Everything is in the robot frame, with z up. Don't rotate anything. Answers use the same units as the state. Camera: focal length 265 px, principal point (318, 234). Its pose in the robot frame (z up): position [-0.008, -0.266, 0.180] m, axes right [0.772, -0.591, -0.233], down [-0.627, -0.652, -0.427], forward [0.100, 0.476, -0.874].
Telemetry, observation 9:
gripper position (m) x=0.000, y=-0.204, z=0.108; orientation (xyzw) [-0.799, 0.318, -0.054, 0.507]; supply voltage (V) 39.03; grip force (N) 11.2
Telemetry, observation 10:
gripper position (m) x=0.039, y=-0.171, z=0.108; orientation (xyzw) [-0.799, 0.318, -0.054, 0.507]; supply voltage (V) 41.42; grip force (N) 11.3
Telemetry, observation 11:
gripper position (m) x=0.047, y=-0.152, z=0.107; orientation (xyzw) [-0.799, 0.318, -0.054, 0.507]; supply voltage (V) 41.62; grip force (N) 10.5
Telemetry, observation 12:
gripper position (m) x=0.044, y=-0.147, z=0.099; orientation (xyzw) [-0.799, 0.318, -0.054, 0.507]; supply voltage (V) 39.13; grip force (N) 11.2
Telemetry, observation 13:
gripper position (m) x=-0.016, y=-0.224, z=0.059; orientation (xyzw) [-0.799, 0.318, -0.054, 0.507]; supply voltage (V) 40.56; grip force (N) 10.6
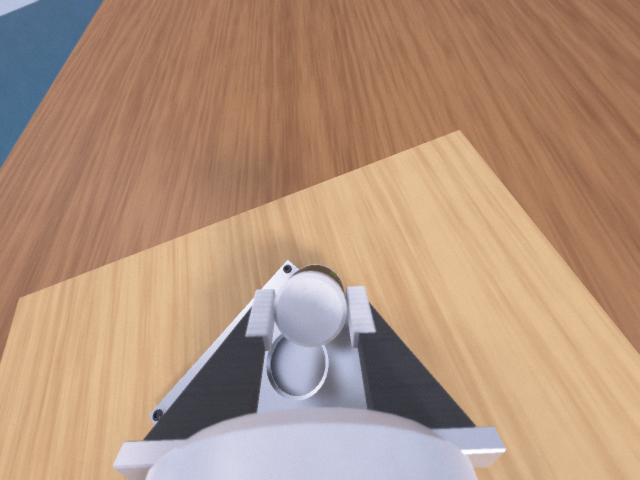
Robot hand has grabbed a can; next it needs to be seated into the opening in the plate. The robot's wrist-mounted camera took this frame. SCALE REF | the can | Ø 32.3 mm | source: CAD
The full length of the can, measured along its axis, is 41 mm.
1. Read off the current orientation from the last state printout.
[-0.799, 0.318, -0.054, 0.507]
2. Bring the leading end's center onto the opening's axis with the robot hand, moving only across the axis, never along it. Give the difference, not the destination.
x=-0.036, y=-0.019, z=0.000
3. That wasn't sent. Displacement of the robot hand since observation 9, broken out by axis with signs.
x=-0.016, y=-0.020, z=-0.049
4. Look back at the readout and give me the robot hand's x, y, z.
x=-0.016, y=-0.224, z=0.059
